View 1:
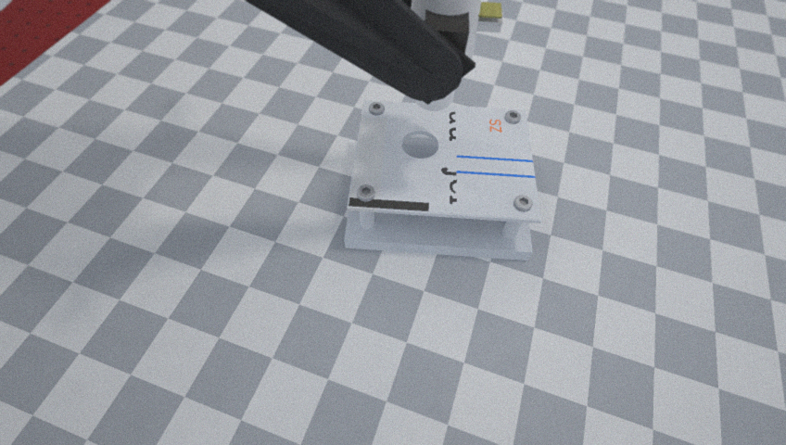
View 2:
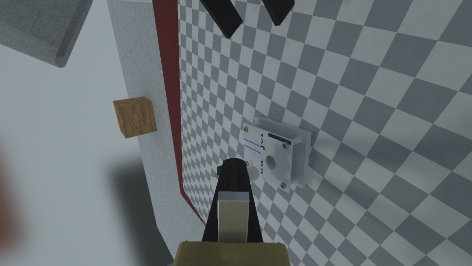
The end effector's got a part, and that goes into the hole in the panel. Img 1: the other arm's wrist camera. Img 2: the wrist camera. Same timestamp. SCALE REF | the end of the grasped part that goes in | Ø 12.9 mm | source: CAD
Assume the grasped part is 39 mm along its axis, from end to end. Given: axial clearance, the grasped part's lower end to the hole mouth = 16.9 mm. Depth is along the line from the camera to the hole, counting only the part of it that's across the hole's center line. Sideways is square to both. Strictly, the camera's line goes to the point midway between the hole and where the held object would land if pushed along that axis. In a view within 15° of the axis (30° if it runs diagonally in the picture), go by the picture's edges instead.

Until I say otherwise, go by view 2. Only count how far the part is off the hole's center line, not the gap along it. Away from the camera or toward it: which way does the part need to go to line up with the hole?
toward
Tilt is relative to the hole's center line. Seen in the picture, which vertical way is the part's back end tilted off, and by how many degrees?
Up, 4°
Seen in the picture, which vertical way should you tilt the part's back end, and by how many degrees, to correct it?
Down, 4°
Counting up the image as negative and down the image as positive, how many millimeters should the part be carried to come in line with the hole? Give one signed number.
-2 mm
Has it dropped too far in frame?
Yes
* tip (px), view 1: [432, 97]
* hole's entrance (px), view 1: [420, 144]
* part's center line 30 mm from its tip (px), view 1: [444, 12]
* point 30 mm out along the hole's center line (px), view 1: [427, 72]
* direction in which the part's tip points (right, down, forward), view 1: [-0.02, 0.48, 0.88]
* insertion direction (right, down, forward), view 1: [-0.02, 0.55, 0.84]
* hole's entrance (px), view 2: [270, 162]
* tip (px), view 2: [254, 172]
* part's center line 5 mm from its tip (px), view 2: [250, 174]
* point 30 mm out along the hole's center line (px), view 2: [244, 174]
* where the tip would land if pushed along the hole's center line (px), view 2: [268, 166]
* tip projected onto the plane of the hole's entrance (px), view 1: [428, 134]
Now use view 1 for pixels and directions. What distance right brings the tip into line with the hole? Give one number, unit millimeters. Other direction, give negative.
-2
